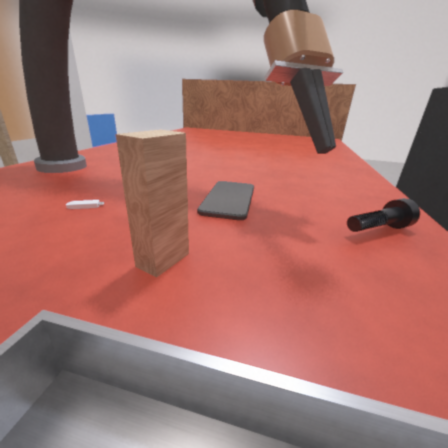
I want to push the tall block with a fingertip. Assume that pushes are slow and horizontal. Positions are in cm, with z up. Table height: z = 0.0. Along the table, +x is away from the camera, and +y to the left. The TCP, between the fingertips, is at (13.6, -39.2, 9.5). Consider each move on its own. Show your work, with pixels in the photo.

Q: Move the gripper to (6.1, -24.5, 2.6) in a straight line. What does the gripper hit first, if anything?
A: Path of the gripper's tip: (326, 151) to (183, 234)
Height above the table: 9.5 cm to 2.6 cm
After 16.4 cm, a finger hits the tall block at (187, 211).
Answer: The tall block

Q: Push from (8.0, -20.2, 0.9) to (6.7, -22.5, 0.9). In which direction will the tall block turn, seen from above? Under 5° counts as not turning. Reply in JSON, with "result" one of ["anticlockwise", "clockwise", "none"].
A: Center of mass: (158, 204)
Path: (144, 238) to (163, 246)
Looking along the push, its line passes 0.8 cm left of the center of mass.
Pushing on the left turns it clockwise.
Answer: {"result": "clockwise"}
